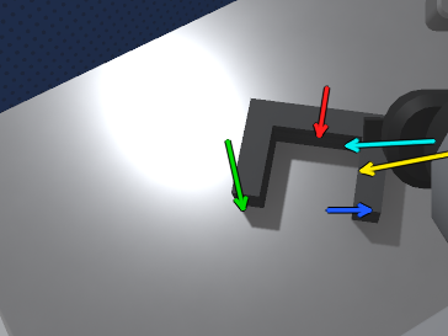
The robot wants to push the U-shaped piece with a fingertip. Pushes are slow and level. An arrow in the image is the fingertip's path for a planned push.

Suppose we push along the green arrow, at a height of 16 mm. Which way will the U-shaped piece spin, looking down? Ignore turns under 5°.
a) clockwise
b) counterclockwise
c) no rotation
b
